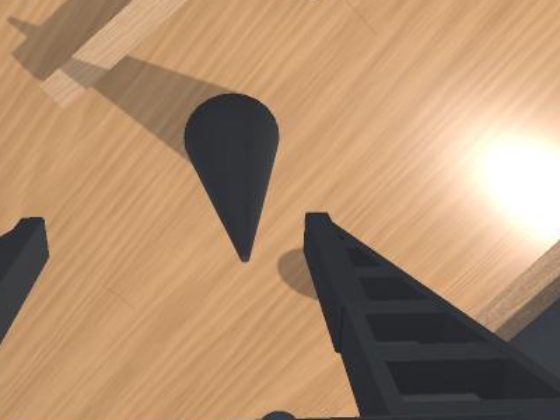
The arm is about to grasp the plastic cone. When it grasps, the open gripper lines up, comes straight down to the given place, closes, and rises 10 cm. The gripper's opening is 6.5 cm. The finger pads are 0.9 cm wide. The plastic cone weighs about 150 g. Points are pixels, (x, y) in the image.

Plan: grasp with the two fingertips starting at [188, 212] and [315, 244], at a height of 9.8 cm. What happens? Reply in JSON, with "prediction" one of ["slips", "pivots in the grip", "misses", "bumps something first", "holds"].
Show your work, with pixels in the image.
Way in: clear.
The fingers overlap it by 2.0 cm from their tips.
Width at the pads: 1.5 cm
Once gripped, the pads press on it about 15° from head-on.
Weight: about 150 g
Center of mass: [234, 159], 0.1 cm horizontally from the middle of where it's gripped
The pads can hold that.
Answer: {"prediction": "holds"}
